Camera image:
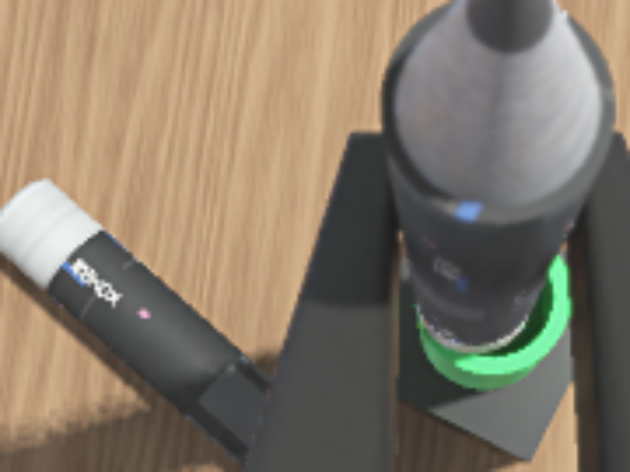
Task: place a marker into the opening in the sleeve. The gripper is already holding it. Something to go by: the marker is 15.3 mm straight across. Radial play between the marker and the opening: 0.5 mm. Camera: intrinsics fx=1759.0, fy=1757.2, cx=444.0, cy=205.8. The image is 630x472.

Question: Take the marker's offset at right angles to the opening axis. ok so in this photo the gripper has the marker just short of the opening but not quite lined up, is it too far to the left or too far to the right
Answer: too far to the left

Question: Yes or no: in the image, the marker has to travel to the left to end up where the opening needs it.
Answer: No
